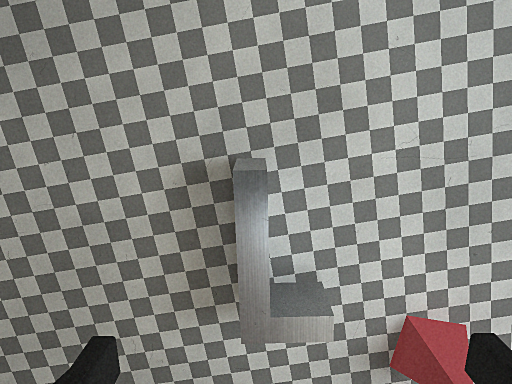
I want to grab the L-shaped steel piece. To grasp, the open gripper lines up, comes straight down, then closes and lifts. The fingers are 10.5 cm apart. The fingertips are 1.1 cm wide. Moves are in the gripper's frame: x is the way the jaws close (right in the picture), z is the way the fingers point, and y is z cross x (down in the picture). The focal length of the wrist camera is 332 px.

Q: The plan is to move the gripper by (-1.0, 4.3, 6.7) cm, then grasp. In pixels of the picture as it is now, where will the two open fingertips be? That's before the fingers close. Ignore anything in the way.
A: (159, 330) and (357, 329)

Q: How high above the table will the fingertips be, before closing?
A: 1.8 cm

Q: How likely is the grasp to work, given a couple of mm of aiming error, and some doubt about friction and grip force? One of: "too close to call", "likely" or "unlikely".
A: too close to call

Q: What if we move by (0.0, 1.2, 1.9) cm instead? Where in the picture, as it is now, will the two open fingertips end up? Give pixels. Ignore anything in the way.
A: (143, 345) and (429, 343)
